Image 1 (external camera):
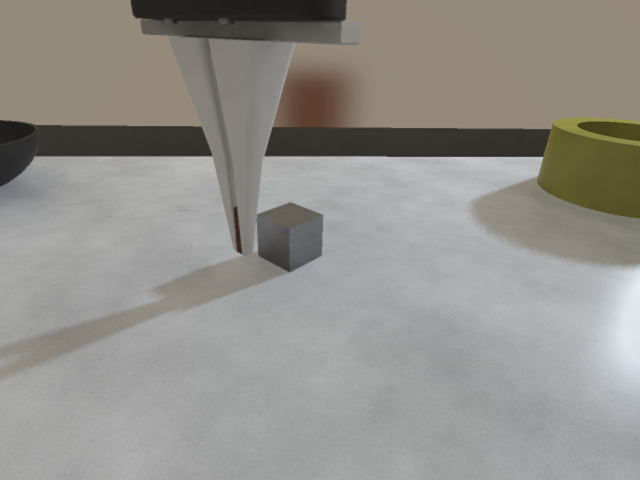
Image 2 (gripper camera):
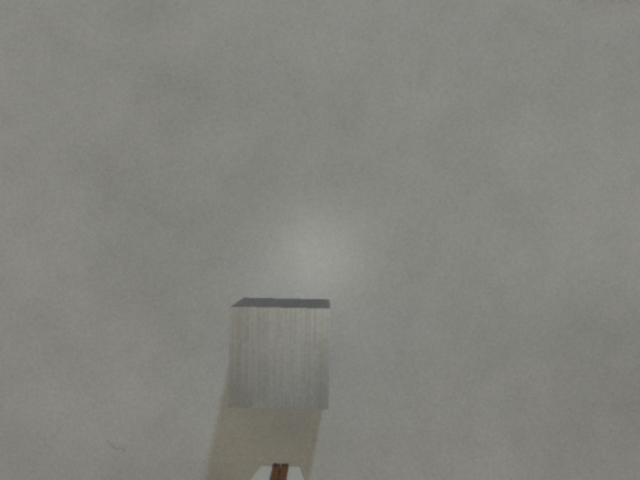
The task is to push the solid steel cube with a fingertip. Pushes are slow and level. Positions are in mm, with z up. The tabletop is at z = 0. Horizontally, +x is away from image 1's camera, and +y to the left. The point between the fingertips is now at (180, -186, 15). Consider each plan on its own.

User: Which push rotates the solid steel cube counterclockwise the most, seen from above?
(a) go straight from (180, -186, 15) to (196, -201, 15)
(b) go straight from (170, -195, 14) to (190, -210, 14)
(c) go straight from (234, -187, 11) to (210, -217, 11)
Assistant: (b)
